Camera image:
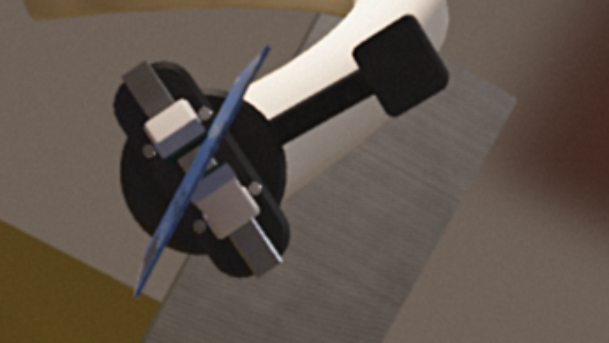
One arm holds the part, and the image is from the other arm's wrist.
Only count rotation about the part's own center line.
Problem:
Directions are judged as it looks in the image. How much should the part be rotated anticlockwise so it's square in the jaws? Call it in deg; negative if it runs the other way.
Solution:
-28
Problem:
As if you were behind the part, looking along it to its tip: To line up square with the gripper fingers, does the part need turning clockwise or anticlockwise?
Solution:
anticlockwise
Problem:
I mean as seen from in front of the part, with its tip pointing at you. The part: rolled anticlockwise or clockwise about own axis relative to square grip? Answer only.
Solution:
anticlockwise
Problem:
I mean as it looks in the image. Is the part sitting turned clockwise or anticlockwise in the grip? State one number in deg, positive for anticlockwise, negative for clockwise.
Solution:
28
